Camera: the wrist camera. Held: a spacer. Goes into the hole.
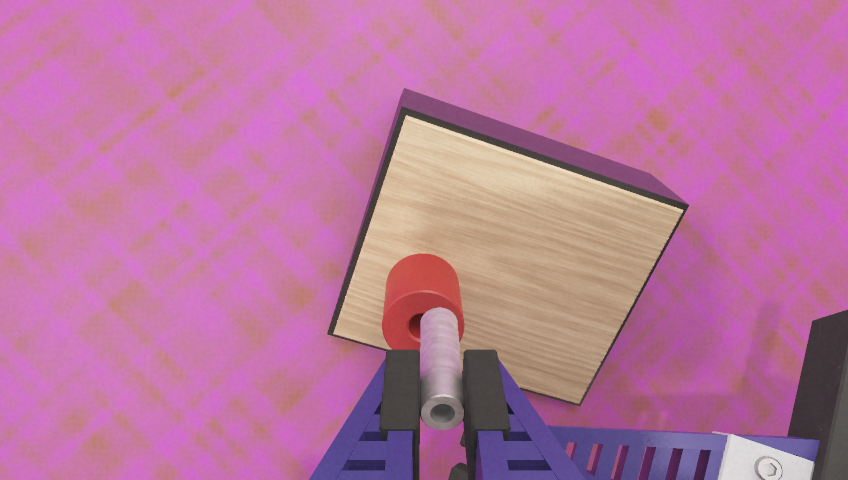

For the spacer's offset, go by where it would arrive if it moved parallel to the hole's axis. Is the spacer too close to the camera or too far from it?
Too close

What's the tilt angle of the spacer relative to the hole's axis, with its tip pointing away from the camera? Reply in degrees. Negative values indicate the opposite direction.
-3

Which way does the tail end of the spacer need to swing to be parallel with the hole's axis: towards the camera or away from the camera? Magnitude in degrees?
Towards, 3°

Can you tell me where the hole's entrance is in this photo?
x=423, y=327

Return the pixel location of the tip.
x=438, y=323

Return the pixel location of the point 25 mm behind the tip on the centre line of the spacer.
x=442, y=412

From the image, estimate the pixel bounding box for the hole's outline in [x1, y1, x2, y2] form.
[408, 314, 438, 340]

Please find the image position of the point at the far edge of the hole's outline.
x=423, y=340

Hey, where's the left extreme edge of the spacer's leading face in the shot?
x=420, y=323

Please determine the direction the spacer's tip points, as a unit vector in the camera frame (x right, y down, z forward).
[0.00, -0.43, 0.90]

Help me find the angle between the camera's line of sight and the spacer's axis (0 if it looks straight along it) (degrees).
34°

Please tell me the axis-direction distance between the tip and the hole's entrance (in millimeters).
28.0 mm

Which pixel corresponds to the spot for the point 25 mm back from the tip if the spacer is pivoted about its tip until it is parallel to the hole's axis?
x=444, y=406

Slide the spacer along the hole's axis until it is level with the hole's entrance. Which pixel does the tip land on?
x=435, y=262
